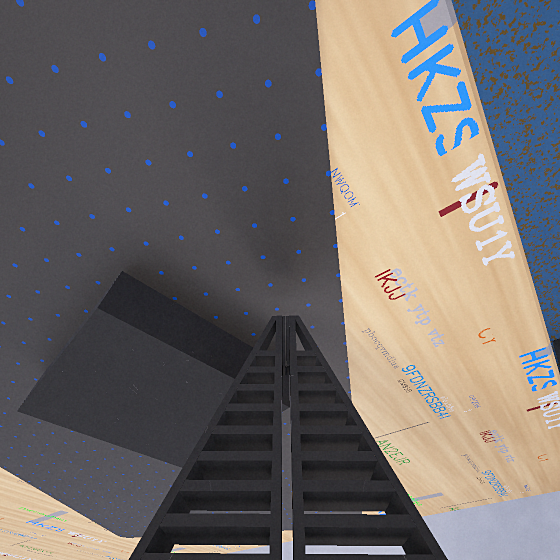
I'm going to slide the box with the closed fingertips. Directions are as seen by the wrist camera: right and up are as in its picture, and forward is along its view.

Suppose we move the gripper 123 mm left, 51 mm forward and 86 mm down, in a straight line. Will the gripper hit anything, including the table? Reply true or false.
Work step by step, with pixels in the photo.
Path of the gripper's tip: (285, 320) to (70, 458)
Height above the table: 12 mm to 26 mm
After 27 mm, a finger hits the box at (218, 371).
Answer: true
